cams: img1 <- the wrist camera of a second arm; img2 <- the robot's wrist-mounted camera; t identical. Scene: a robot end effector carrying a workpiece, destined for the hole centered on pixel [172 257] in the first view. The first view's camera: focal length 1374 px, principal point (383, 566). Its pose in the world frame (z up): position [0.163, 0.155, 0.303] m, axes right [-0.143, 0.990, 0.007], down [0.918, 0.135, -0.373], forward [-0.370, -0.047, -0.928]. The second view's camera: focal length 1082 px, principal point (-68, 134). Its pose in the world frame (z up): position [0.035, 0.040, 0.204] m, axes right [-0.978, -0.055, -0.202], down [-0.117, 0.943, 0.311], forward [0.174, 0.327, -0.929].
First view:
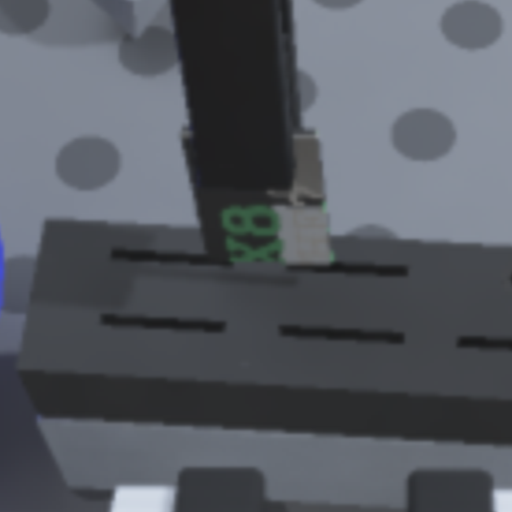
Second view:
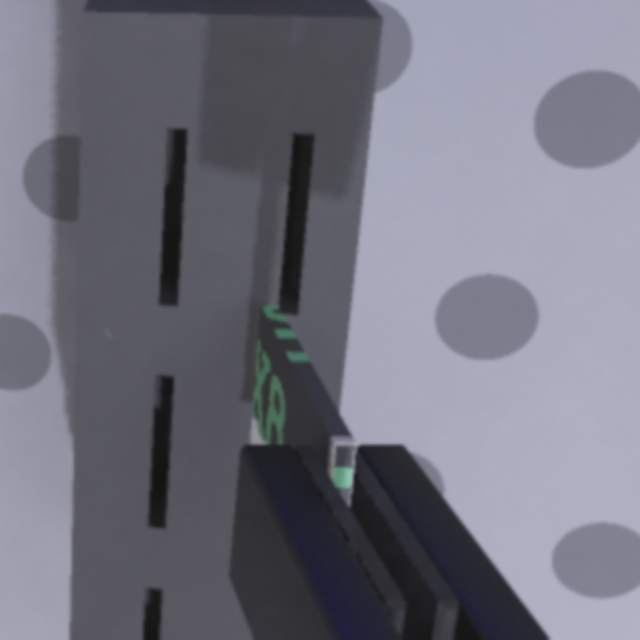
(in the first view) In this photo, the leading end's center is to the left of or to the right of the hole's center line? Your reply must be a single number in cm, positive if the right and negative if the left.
1.87
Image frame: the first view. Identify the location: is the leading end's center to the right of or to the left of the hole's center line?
Right
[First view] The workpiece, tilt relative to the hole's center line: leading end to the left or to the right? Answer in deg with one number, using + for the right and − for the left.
1
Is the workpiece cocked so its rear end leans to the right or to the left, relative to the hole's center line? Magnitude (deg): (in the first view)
Left, 1°
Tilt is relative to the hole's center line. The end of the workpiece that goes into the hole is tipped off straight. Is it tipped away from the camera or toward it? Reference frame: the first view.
toward
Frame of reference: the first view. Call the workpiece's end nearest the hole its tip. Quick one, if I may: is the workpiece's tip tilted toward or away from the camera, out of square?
Toward
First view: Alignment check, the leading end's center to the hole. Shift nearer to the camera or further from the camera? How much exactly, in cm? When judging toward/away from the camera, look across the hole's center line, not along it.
Further, 0.81 cm
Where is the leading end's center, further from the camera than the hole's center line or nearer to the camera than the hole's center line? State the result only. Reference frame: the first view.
Nearer
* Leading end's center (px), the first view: (269, 258)
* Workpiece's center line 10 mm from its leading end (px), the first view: (263, 221)
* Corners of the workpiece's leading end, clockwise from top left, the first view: (208, 252), (332, 256), (330, 264), (207, 261)
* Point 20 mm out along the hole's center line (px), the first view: (157, 194)
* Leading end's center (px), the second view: (262, 392)
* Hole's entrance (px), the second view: (295, 226)
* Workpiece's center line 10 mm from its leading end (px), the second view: (281, 434)
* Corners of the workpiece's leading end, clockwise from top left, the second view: (260, 303), (277, 304), (263, 477), (247, 476)
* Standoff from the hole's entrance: 0.62 cm
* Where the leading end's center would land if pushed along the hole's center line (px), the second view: (258, 367)
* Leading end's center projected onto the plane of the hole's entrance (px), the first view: (271, 277)
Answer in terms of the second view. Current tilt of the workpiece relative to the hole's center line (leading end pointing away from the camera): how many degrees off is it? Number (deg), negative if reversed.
1
